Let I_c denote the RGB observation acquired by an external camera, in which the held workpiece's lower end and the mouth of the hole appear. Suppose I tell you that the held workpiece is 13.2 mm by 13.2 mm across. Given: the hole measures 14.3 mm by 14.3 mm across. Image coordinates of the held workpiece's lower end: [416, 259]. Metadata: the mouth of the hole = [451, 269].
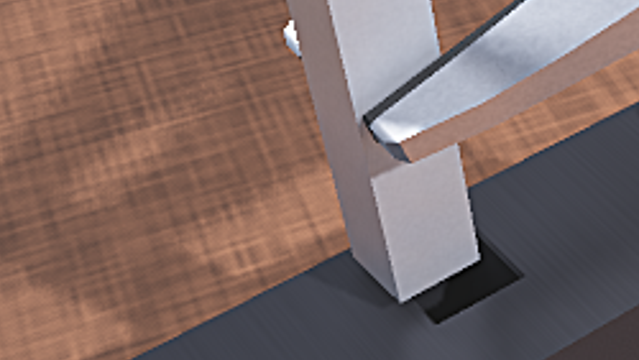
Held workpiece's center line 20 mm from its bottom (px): [391, 149]
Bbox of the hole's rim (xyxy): [382, 220, 520, 321]
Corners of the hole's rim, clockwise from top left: [382, 263], [465, 220], [520, 275], [436, 321]
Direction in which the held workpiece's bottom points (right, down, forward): [0.06, 0.77, 0.64]
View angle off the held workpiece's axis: 49.5°
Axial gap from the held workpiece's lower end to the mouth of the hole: 2.1 mm
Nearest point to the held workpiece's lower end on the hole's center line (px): [449, 259]
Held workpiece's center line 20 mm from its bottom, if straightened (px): [401, 156]
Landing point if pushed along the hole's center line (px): [418, 269]

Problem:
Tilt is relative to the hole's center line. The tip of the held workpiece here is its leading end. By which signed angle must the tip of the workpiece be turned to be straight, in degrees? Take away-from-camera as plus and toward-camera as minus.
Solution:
+4.8°

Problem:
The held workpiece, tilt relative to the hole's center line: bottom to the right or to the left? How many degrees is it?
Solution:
3.4° right
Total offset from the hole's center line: 4.8 mm
